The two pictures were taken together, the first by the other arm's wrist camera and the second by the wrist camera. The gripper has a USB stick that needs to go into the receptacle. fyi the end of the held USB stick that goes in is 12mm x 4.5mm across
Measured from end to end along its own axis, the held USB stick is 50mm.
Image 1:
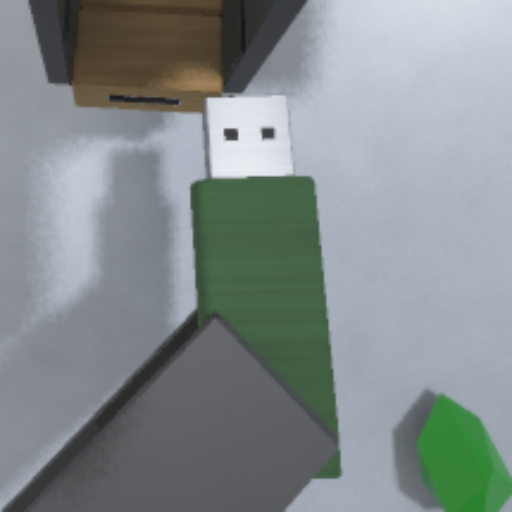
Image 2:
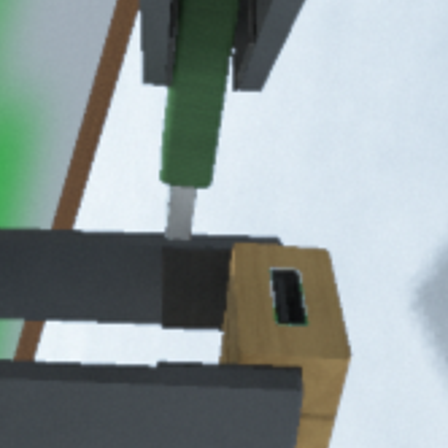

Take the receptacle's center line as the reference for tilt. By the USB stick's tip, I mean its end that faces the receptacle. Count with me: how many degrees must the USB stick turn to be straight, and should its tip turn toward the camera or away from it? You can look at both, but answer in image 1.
3 degrees, away from the camera.
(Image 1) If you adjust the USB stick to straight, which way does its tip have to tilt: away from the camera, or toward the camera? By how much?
Away from the camera, 3 degrees
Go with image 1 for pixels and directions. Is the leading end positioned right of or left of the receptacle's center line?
right
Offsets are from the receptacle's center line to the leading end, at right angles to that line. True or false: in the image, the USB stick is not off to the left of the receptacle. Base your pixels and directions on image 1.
True
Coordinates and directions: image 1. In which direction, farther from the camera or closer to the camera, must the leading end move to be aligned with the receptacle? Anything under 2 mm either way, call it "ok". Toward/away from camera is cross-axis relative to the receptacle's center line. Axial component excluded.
farther
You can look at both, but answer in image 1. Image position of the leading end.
(243, 97)
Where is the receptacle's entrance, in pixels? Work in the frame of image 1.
(144, 99)
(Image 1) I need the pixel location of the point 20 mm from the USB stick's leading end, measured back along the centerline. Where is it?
(254, 236)
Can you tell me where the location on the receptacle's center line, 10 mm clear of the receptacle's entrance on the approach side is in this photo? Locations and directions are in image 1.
(141, 156)
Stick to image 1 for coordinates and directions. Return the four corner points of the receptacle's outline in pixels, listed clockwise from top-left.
(109, 94), (180, 98), (177, 104), (108, 100)
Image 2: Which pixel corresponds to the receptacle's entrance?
(288, 296)
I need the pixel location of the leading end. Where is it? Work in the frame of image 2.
(177, 219)
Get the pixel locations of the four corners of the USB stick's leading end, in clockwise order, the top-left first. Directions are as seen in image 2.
(166, 199), (190, 202), (190, 241), (164, 238)
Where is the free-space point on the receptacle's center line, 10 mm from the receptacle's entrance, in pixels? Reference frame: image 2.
(296, 251)
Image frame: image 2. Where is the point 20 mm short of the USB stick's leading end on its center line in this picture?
(190, 122)
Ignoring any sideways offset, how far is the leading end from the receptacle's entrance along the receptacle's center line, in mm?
3.2 mm
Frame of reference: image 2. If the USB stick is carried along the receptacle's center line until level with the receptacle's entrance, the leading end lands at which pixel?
(176, 233)
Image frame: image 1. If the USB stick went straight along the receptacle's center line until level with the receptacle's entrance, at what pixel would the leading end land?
(243, 76)
